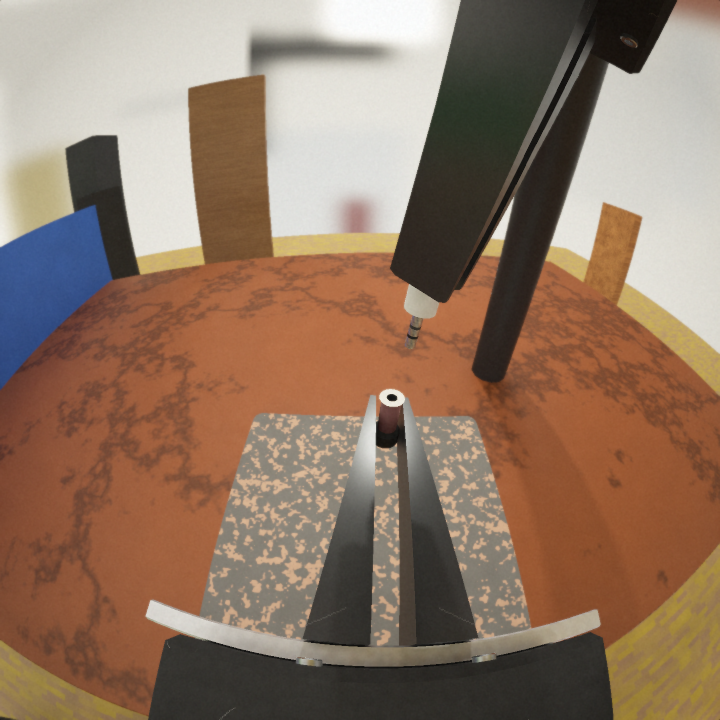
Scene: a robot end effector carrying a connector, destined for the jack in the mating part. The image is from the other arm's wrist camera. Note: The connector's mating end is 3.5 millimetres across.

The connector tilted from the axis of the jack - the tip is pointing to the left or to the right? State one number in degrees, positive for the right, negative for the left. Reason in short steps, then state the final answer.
Tip at (409, 346)
10 mm back along its center line: (416, 320)
If it were straight, that would be at (414, 318)
The difference has a component of 2.7 px to the right
At about 3.36 px/mm, that's 2.7 / 3.36 = 0.8 mm
Its tail end leans asin(0.8 / 10) = 5° that way, so its tip points to the left
Answer: -5
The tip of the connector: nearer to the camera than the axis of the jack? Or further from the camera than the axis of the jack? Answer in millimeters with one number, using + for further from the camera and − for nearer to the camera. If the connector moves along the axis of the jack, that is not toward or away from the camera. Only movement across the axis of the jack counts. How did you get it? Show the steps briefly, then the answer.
Tip at (409, 346), jack at (392, 397)
Gap along the axis ≈ 20.8 mm
Pushed straight in, it lands at (400, 395)
Its miss has a component of 3.9 px further from the camera
Scale that way ≈ 1.91 px/mm
Offset = 3.9 / 1.91 = 2.0 mm
Answer: 2.0
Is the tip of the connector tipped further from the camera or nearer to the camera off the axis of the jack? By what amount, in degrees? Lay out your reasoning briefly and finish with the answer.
Tip at (409, 346)
10 mm back along its center line: (416, 320)
If it were straight, that would be at (414, 318)
The difference has a component of 1.0 px nearer to the camera
At about 1.57 px/mm, that's 1.0 / 1.57 = 0.6 mm
Its tail end leans asin(0.6 / 10) = 3° that way, so its tip points further from the camera
Answer: 3° further
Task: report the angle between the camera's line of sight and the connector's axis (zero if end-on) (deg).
54
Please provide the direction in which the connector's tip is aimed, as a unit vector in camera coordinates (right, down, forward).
[-0.13, 0.75, 0.65]
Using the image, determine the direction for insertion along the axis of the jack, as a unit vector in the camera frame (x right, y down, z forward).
[-0.06, 0.80, 0.59]
